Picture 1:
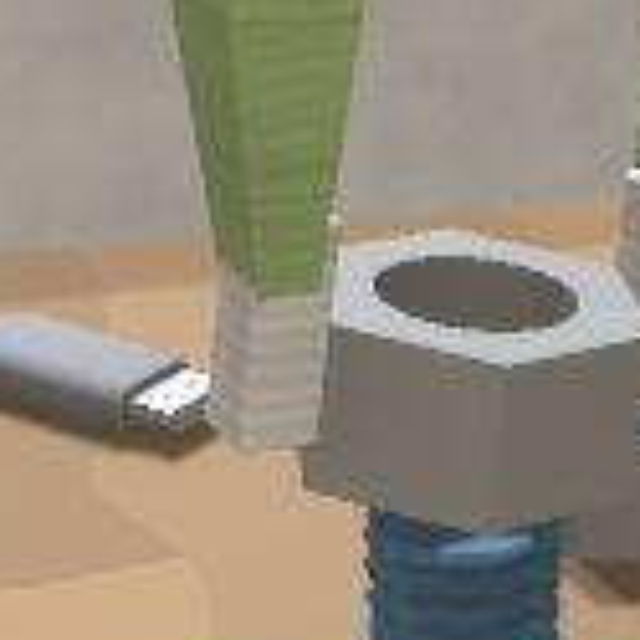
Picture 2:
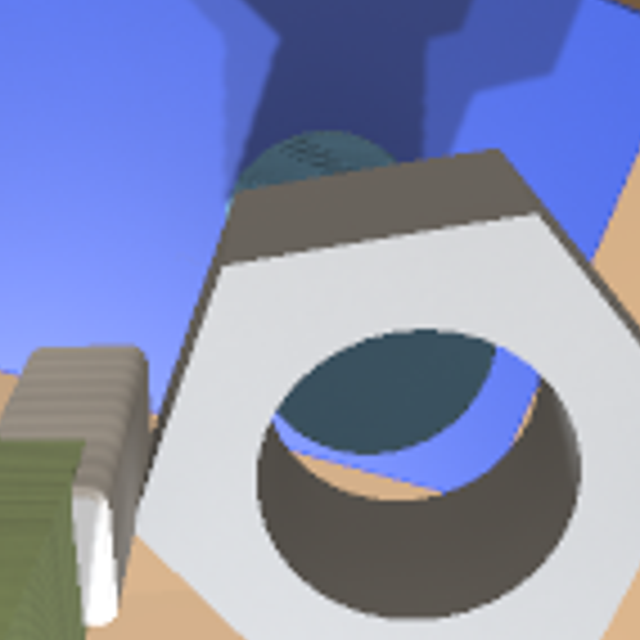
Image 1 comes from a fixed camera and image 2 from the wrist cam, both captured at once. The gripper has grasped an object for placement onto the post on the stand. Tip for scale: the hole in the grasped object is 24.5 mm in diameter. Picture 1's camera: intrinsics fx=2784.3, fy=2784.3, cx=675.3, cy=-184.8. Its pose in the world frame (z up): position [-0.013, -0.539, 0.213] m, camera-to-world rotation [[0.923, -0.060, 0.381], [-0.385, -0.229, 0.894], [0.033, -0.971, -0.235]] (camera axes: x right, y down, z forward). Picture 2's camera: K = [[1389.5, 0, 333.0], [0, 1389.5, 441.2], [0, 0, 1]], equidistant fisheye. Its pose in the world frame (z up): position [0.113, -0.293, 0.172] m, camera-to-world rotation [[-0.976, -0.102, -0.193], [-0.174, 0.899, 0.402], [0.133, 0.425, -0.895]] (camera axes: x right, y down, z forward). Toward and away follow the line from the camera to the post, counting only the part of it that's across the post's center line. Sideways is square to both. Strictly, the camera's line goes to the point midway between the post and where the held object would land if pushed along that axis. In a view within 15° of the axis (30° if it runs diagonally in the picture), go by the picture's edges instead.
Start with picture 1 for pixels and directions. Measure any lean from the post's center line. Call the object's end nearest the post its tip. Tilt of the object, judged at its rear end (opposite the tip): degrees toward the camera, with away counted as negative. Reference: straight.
-3°

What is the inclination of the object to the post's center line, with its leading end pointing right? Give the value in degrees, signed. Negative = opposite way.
-6

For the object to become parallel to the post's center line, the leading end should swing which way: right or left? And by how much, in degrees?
right, 6 deg
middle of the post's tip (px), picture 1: (463, 509)
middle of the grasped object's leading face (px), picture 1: (456, 455)
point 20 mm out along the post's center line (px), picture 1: (466, 354)
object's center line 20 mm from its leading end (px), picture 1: (476, 296)
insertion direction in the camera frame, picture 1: [-0.03, 0.97, 0.23]
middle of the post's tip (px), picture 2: (378, 345)
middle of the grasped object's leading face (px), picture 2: (402, 377)
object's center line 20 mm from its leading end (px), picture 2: (419, 480)
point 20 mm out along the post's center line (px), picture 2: (418, 437)
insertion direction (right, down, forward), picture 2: [-0.13, -0.43, 0.90]
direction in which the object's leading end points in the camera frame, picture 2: [-0.02, -0.43, 0.90]
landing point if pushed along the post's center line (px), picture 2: (388, 347)
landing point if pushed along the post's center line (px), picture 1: (455, 510)
